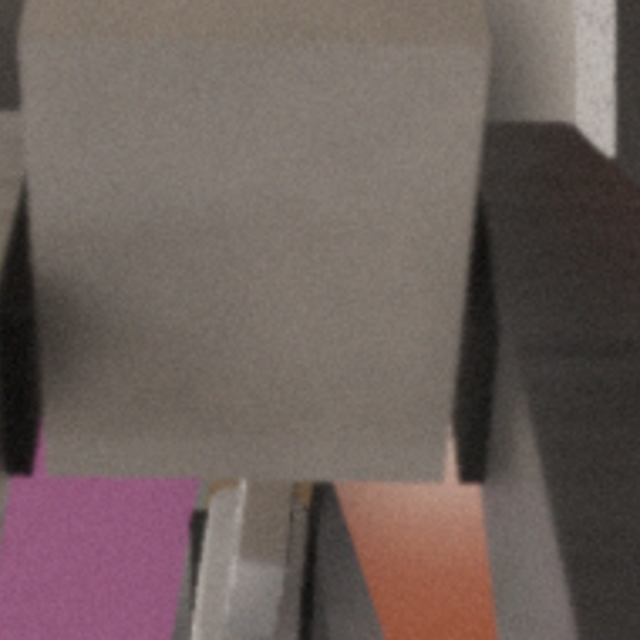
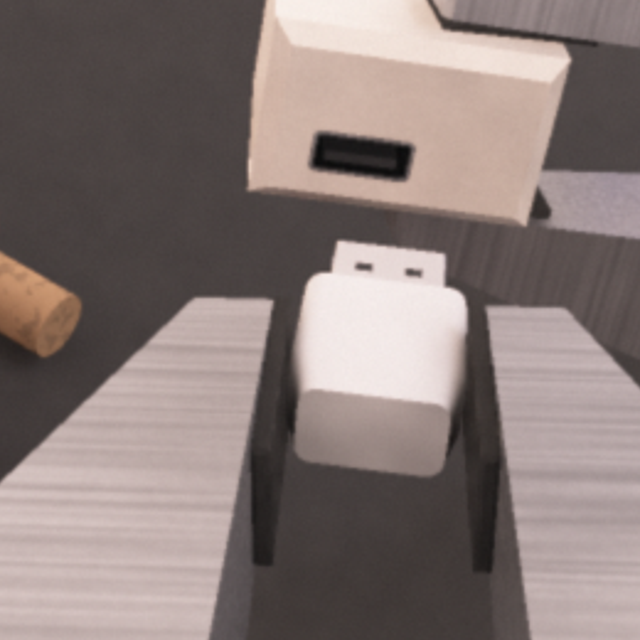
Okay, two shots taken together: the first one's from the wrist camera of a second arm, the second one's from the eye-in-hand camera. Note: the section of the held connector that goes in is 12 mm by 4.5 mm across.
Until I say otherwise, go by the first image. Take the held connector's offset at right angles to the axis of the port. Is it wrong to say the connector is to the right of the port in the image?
Yes
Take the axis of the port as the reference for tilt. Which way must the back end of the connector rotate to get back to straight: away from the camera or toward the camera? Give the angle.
Toward the camera, 8°
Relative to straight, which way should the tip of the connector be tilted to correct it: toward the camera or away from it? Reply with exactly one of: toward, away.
away
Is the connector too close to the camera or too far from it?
Too close
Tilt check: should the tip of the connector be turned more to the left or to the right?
left
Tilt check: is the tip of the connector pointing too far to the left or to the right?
right
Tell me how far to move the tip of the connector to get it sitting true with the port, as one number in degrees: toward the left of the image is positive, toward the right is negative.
5°
